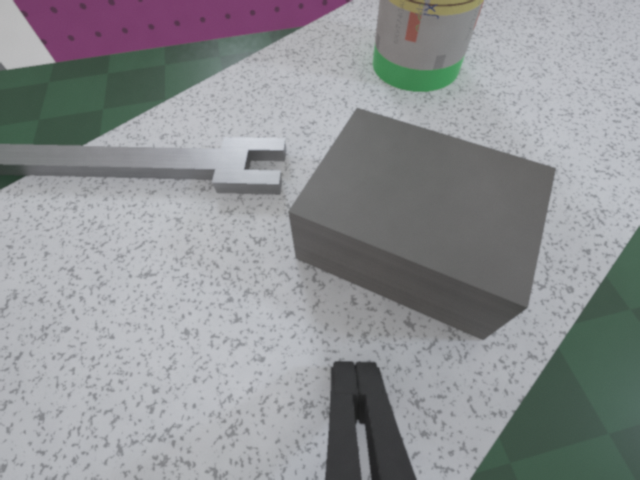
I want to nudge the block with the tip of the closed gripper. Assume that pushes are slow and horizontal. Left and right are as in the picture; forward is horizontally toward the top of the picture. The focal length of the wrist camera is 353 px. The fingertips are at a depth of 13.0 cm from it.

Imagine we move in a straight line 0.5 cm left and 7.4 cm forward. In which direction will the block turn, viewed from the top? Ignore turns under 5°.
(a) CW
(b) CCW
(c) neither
a

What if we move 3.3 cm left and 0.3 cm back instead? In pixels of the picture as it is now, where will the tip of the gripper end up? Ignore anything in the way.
(264, 383)
